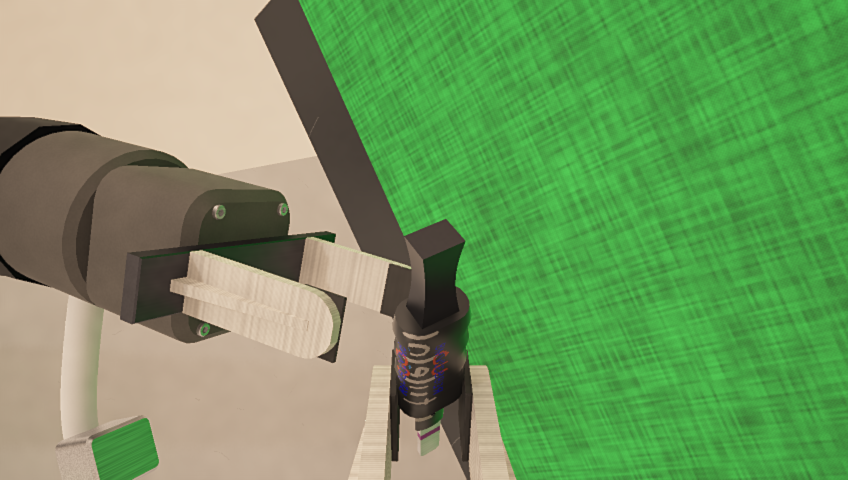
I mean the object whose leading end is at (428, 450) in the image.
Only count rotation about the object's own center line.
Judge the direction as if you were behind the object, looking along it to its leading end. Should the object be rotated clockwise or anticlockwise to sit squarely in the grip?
clockwise
